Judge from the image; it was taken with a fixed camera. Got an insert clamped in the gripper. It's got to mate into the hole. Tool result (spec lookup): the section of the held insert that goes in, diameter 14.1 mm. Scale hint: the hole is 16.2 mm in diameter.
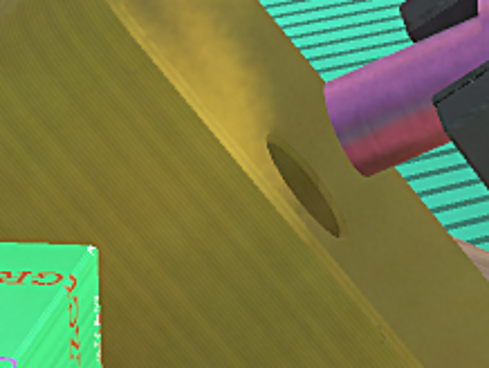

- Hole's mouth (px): (307, 186)
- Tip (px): (348, 129)
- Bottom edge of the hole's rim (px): (343, 234)
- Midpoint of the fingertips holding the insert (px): (442, 98)
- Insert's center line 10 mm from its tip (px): (414, 100)
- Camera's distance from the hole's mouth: 38.2 cm
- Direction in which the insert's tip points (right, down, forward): [-0.88, 0.36, 0.32]
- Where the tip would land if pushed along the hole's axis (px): (297, 168)

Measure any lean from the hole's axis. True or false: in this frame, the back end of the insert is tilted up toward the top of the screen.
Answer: False

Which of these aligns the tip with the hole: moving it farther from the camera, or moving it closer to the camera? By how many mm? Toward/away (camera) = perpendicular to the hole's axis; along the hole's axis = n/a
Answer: Closer, 1.6 mm
